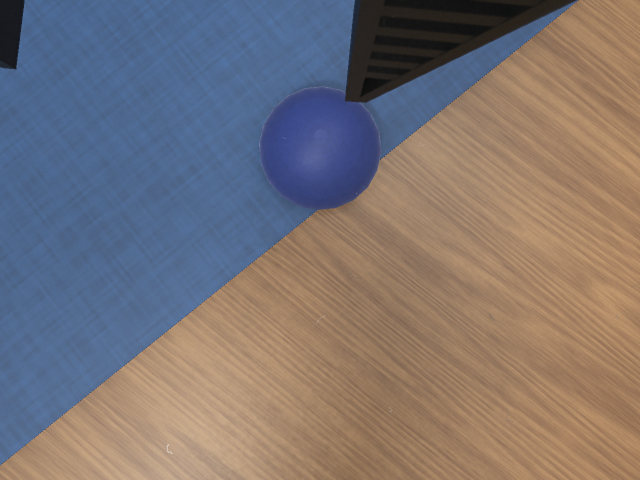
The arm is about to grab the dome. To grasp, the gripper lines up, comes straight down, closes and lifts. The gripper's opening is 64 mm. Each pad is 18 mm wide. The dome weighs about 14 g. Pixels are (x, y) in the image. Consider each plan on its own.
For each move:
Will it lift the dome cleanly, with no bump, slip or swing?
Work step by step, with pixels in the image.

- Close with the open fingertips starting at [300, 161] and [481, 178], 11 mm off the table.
Way in: a finger hits the dome at [300, 135].
Answer: No

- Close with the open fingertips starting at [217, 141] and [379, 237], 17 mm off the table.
Way in: clear.
The fingers overlap it by 3 mm from their tips.
They meet a corner or a slope.
That's too steep for friction to hold.
Answer: No
